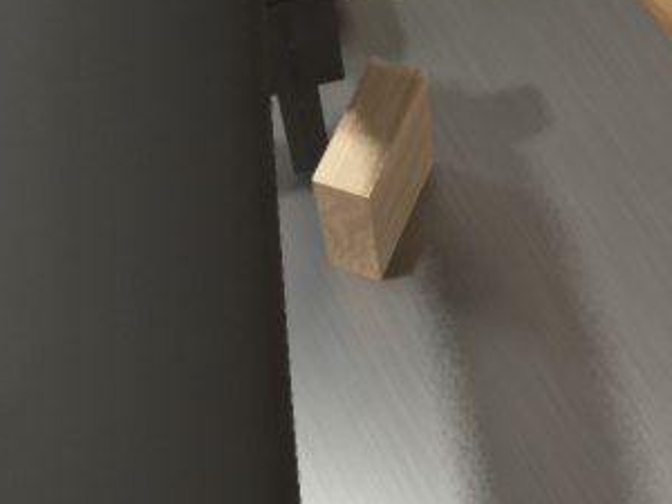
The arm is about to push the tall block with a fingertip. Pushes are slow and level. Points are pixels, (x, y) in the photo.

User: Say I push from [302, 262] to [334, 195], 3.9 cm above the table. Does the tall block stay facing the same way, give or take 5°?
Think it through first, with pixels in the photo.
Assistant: In the photo, it goes mostly up.
The center of mass is at [376, 170]. Projected to the push's height, it's at [375, 164].
The push's line passes left of the center of mass.
Pushing up, left of the center of mass, turns it clockwise.
Answer: No.
